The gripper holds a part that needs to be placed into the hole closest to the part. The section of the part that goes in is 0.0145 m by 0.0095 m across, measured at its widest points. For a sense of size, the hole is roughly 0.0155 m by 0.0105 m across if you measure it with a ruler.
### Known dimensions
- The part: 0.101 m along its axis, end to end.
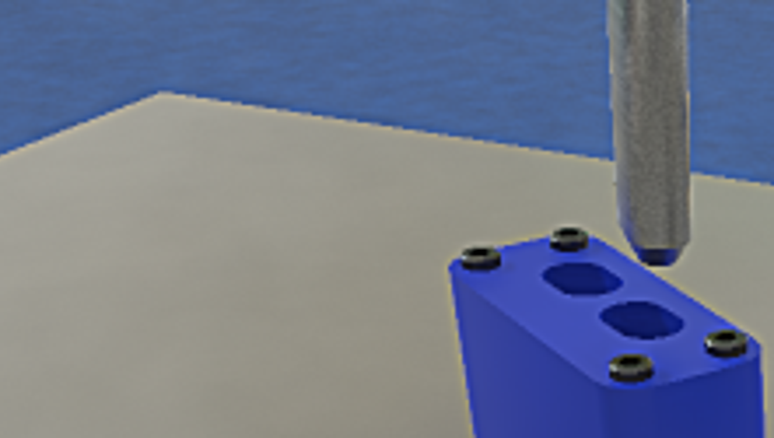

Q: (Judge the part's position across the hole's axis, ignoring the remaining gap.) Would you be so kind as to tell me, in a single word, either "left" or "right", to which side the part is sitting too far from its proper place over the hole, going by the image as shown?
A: right

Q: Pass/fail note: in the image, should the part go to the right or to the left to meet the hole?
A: To the left

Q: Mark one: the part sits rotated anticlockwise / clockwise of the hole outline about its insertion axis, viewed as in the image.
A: clockwise

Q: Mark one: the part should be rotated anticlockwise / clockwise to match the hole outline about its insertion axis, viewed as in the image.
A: anticlockwise

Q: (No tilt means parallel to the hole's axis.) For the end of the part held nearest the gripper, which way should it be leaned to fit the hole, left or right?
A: left

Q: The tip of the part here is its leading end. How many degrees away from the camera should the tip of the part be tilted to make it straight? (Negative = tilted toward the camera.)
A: -5°

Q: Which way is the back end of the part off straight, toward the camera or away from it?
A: Toward the camera, by 5°.
